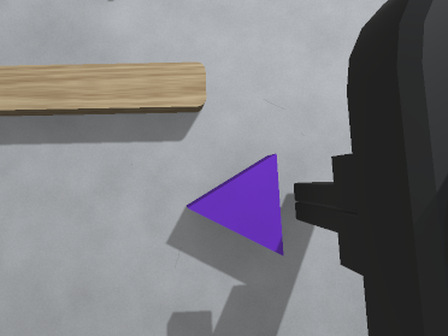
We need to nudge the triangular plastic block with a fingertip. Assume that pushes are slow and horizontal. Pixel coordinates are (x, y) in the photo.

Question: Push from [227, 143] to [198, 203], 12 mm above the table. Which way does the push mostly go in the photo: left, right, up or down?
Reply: down

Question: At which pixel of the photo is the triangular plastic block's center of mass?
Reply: [245, 204]

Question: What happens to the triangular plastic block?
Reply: It slides, and turns counterclockwise by about 25° (seen from above).
